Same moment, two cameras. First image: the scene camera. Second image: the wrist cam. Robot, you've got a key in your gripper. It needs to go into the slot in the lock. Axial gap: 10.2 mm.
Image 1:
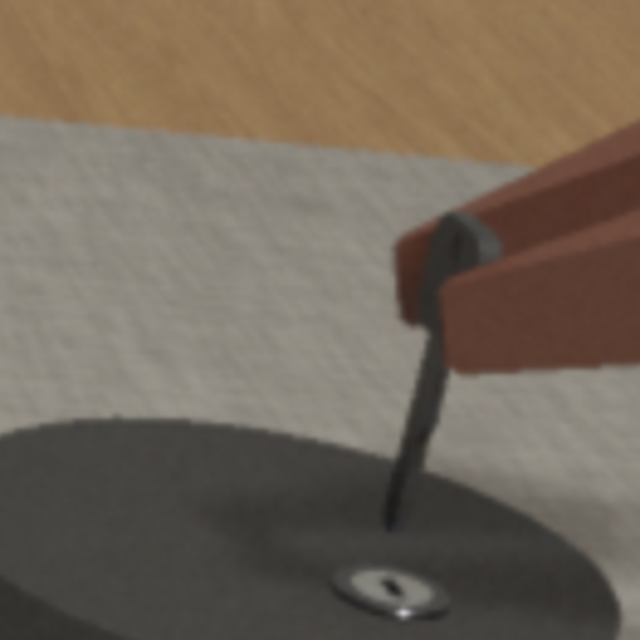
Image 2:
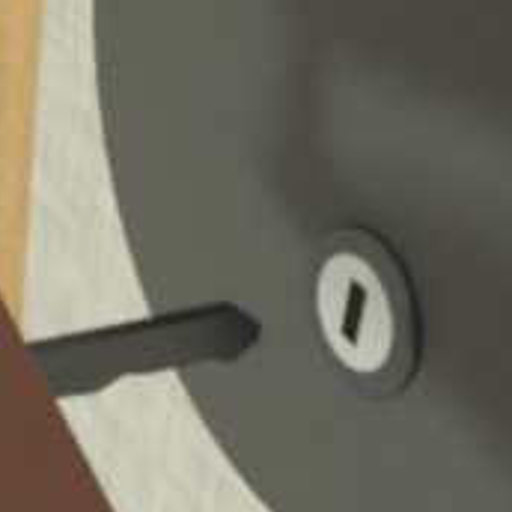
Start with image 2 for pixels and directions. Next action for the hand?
Twist the key 2° clockwise, as seen from its rear end. Shift the key 0.7 mm down in the image and 2.9 mm toward the camera. Then push it straight in.
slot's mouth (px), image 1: [392, 588]
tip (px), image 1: [393, 530]
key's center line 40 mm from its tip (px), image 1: [457, 286]
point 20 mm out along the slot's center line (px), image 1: [422, 470]
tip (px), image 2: [254, 327]
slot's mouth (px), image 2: [353, 312]
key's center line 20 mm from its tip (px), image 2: [84, 363]
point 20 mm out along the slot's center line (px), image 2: [186, 348]
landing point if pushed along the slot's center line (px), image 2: [337, 309]
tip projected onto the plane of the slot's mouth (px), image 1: [378, 590]
